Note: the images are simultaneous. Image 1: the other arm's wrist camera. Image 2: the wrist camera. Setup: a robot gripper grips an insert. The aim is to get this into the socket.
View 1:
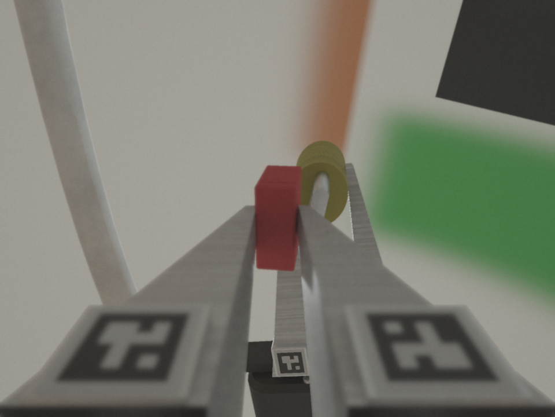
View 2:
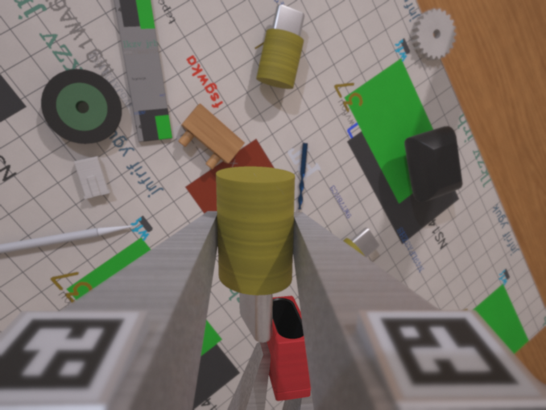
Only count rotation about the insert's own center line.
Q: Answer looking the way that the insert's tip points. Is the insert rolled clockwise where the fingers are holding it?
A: No

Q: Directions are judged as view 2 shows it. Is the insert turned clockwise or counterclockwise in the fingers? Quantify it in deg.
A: 19° counterclockwise

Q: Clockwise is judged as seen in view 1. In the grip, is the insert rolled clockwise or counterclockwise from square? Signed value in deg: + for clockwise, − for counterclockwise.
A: 19

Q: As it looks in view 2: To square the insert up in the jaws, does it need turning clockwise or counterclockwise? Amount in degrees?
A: 19° clockwise
